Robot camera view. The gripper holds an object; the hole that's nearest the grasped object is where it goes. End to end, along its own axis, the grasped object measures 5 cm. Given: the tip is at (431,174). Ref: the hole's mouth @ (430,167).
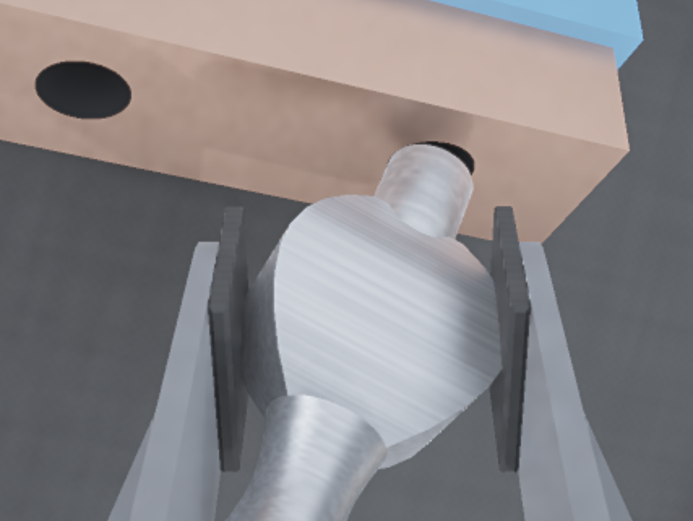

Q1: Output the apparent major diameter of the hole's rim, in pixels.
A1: 89 px
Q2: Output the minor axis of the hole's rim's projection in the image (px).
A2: 50 px
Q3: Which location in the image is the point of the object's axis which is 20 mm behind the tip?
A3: (376,310)
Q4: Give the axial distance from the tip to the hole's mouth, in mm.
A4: 4.3 mm
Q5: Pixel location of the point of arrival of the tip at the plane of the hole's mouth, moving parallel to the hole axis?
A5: (430,144)
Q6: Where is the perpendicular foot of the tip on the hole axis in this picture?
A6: (431,197)
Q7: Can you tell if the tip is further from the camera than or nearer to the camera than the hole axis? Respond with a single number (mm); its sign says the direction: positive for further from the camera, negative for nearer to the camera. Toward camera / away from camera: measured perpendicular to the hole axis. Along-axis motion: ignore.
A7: -4.7
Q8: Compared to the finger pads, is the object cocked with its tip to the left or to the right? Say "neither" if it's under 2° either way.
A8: Right
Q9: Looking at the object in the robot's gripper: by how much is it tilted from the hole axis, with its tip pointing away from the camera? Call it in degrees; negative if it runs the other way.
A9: 8
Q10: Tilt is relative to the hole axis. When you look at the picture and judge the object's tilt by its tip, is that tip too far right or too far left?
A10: The tip is too far right.
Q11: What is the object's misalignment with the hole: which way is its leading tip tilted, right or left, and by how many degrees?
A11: Right, 18 degrees
